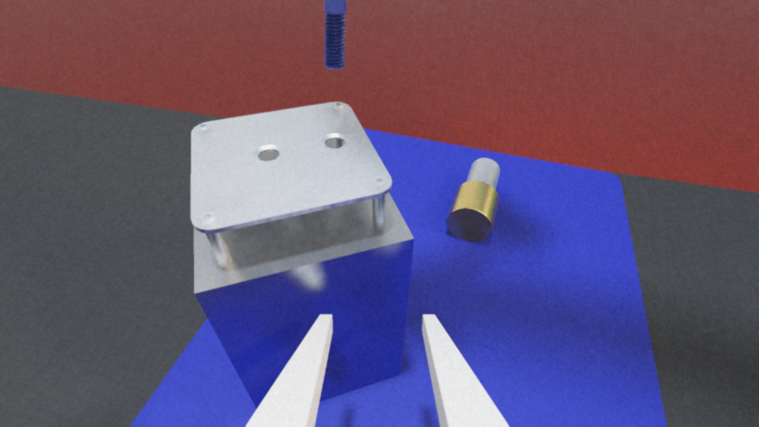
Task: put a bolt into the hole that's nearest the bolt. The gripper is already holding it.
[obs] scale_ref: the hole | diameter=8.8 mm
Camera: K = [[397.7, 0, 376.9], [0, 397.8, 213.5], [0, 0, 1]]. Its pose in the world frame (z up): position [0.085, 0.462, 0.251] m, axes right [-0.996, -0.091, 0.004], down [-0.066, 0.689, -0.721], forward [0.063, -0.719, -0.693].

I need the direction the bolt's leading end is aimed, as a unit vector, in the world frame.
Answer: [0.06, 0.13, -0.99]

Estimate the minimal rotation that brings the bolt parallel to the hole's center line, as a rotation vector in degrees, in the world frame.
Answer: [-7, 4, 0]

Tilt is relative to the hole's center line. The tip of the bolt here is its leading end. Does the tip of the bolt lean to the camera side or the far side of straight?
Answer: It leans to the camera side, by 6°.

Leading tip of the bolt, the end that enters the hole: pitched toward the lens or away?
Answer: Toward the lens

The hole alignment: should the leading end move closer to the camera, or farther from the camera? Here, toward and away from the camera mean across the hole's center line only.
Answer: closer

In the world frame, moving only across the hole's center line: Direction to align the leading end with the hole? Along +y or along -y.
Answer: +y

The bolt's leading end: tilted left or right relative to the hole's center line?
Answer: left

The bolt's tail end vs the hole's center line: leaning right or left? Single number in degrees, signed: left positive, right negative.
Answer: -5

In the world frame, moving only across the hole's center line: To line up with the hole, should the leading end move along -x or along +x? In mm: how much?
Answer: 0.9 mm +x

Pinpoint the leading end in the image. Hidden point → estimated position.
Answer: (334, 66)

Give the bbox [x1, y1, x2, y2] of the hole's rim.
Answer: [324, 135, 344, 146]

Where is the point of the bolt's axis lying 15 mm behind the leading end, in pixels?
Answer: (335, 24)

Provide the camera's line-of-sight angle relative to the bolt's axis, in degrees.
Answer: 73

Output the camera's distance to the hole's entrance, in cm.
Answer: 17.5 cm

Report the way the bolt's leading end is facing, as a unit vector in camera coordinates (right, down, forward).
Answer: [-0.08, 0.80, 0.60]

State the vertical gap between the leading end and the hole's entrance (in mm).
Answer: 30.0

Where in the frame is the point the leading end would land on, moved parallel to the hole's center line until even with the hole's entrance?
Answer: (339, 132)
